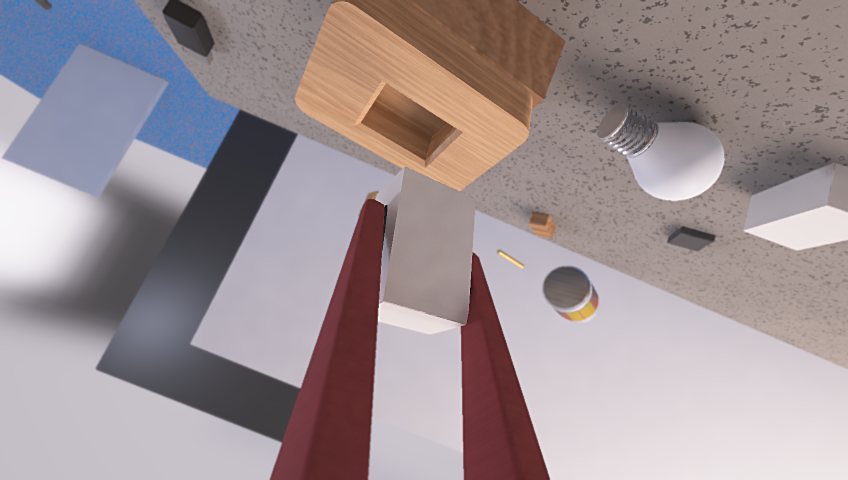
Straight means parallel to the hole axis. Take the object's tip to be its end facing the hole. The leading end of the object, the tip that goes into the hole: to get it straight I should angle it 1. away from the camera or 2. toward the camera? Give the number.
1
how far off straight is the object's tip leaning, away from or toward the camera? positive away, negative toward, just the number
-3°
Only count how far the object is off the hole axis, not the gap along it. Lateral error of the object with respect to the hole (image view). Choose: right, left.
Right
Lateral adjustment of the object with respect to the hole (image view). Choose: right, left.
Left
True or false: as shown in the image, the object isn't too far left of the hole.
True
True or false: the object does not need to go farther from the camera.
False
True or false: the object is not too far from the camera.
True
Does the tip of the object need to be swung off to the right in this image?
Yes.
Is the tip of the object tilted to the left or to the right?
The tip is tilted to the left.
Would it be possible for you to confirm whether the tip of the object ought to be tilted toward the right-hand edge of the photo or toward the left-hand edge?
It ought to be tilted toward the right-hand edge.
